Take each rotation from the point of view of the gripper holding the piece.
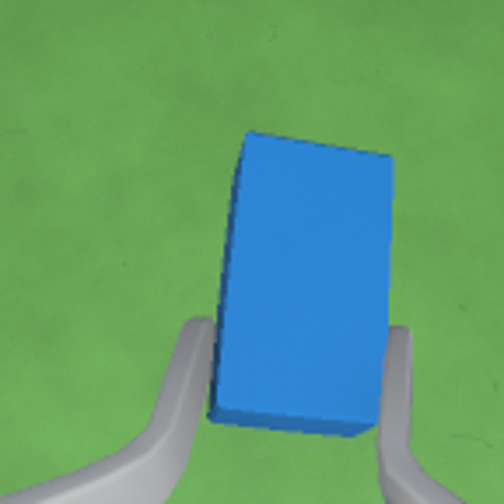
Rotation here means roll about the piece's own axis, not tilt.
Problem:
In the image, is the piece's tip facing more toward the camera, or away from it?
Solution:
away
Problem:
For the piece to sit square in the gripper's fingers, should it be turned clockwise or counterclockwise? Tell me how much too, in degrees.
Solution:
18.6° counterclockwise
